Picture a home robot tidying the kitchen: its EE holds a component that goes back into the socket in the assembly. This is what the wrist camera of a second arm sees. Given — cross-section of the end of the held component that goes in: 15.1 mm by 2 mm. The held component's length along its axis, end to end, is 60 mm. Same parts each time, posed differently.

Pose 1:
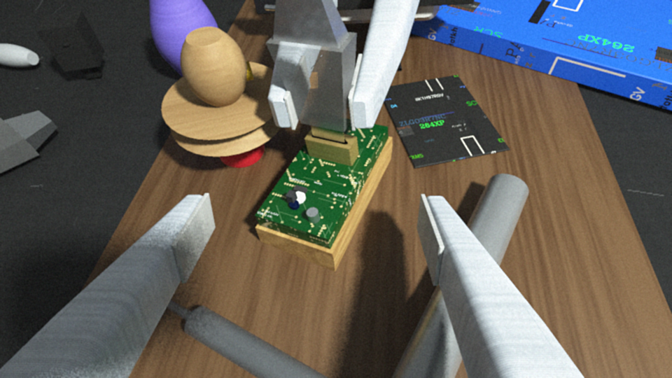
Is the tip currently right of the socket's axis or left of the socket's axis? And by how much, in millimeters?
left, 0.3 mm

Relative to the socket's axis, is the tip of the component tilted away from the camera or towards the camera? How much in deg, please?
0.0 degrees

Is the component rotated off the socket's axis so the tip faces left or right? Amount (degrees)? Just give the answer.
0.0 degrees
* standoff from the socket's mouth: 0.2 mm

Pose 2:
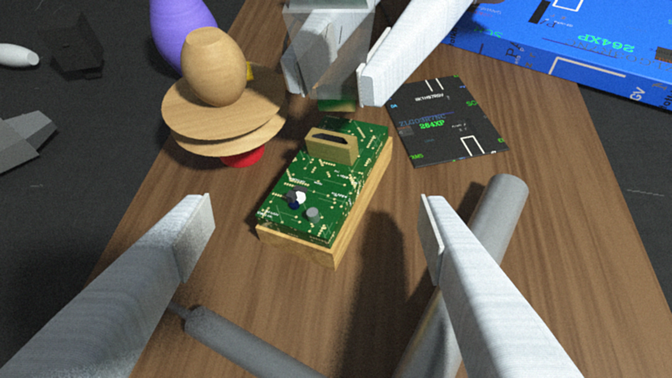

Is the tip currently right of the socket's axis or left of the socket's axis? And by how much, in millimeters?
right, 4.8 mm

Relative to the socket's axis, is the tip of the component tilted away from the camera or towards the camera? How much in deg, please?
away, 5.1 degrees

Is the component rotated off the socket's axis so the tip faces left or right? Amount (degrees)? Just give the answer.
left, 3.6 degrees
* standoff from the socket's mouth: 10.6 mm

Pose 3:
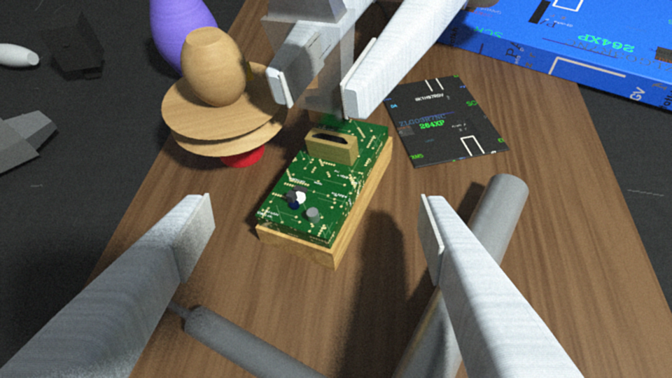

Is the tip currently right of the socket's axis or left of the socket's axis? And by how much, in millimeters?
0.0 mm

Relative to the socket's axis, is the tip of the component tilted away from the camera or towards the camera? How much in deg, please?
0.0 degrees

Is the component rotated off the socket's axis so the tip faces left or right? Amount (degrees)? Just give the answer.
0.0 degrees
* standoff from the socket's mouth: 8.1 mm

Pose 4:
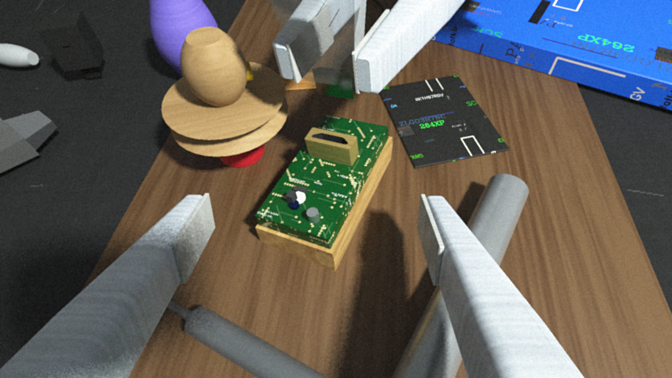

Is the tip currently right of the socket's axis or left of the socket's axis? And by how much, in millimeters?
right, 5.4 mm

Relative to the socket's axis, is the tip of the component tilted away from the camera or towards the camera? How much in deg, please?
away, 6.6 degrees

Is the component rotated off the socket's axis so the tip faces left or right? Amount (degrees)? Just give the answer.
right, 1.5 degrees
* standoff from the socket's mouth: 19.3 mm

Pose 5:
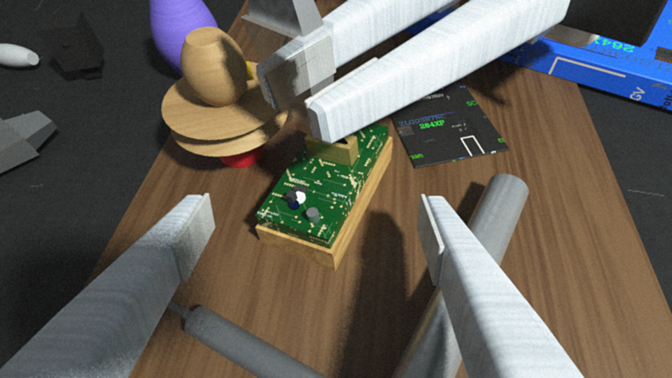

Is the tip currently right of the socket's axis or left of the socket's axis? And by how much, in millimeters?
left, 7.3 mm

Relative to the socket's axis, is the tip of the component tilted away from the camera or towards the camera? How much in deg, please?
away, 0.3 degrees

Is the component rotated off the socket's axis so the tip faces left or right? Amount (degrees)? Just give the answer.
left, 0.5 degrees
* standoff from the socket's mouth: 11.7 mm

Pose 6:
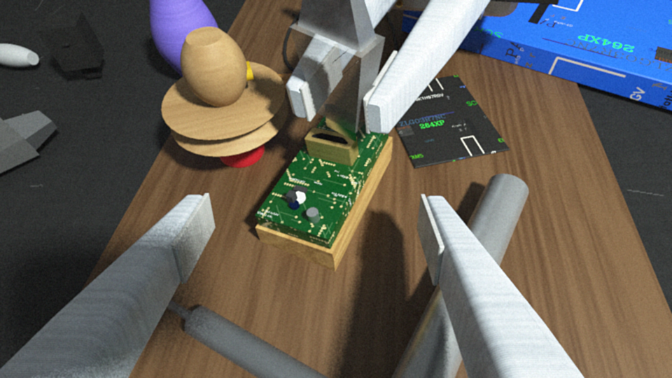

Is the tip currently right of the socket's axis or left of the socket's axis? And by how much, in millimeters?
right, 5.3 mm

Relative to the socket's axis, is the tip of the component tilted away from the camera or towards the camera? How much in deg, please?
away, 5.7 degrees

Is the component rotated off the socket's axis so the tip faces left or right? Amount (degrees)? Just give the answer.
left, 3.4 degrees
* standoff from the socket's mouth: 5.0 mm
